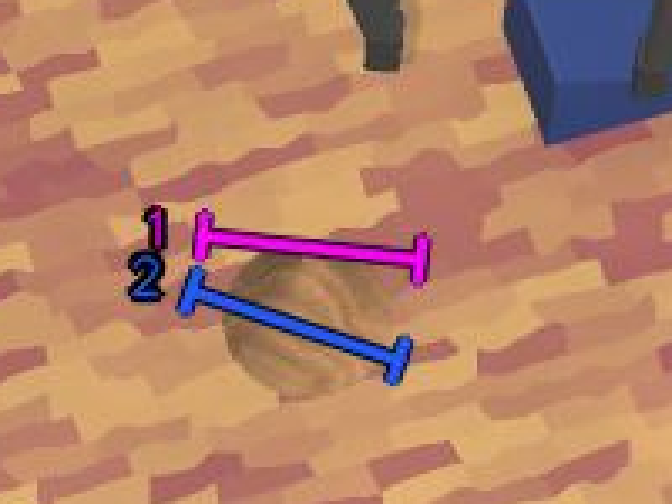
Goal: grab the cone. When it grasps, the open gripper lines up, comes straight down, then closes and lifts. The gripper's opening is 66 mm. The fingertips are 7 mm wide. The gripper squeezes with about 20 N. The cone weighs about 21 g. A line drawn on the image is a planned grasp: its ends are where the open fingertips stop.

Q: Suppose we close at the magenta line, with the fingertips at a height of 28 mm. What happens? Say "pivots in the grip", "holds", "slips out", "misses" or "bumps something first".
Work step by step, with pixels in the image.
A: Open fingertips: [202, 236] and [420, 259]
Way in: clear.
The fingers overlap it by 7 mm from their tips.
They meet a corner or a slope.
That's too steep for friction to hold.
Answer: slips out
